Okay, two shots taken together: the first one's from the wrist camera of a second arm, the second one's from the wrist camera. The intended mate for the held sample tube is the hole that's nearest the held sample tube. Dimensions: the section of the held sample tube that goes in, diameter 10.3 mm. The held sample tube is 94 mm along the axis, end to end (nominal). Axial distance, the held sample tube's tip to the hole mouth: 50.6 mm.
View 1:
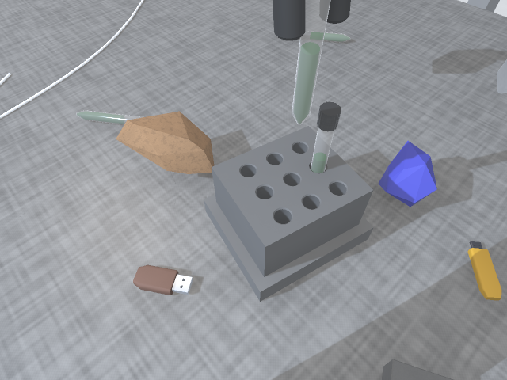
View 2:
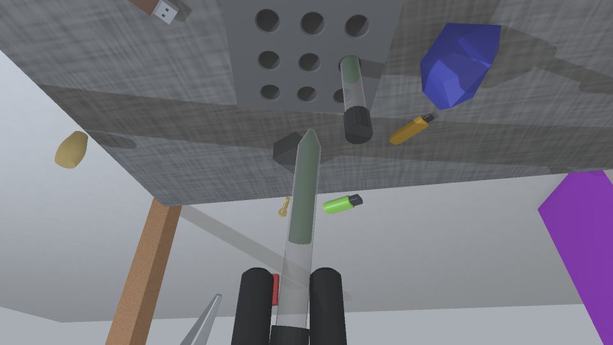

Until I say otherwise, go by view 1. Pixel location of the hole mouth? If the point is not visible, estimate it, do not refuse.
(292, 178)
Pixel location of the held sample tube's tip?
(299, 123)
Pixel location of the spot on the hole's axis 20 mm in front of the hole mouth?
(294, 159)
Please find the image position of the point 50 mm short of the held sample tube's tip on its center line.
(309, 52)
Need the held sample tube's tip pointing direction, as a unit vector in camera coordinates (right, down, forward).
[0.03, 0.51, 0.86]
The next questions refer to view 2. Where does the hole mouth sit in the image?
(309, 63)
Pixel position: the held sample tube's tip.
(311, 130)
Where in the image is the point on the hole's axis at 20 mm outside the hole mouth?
(310, 86)
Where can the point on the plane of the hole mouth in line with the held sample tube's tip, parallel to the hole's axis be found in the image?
(310, 63)
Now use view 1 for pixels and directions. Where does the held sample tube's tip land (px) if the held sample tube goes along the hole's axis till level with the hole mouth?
(292, 178)
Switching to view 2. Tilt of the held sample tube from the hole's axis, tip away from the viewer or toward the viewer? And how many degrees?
Toward, 6°
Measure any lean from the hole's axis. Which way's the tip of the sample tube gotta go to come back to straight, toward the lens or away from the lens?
Away
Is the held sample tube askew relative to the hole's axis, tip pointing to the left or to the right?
Right
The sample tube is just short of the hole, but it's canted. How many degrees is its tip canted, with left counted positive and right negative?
-5°
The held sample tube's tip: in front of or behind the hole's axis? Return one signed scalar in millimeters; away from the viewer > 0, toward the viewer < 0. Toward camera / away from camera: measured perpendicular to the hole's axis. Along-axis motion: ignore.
-0.2
